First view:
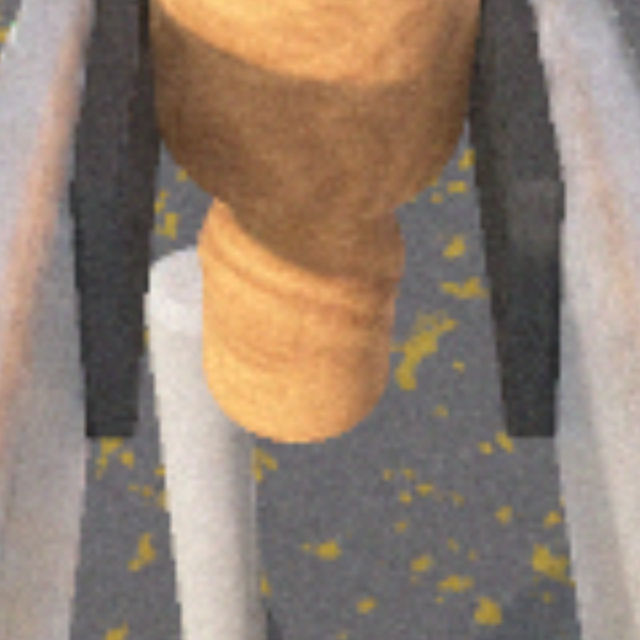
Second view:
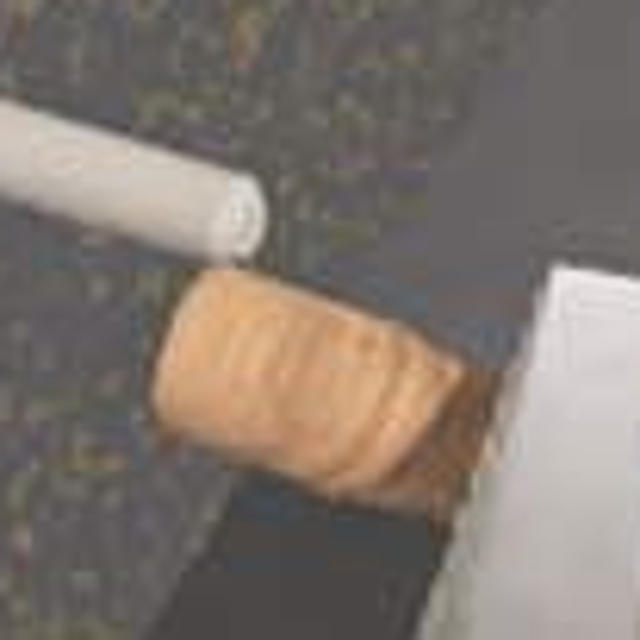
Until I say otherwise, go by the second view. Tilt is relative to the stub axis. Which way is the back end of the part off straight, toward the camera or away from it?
Away from the camera, by 2°.

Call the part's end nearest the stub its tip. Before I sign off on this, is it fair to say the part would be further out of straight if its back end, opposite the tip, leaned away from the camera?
Yes

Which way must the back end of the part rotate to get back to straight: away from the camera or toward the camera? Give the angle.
Toward the camera, 2°

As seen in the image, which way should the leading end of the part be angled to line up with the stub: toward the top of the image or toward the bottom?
bottom

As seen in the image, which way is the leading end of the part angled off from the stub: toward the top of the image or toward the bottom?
top

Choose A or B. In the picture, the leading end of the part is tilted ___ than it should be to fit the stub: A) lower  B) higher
B

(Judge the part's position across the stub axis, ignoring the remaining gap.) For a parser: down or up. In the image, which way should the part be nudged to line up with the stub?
up

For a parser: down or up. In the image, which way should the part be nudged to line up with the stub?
up

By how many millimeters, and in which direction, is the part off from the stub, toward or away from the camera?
3.2 mm toward the camera

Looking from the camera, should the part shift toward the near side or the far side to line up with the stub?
Far side
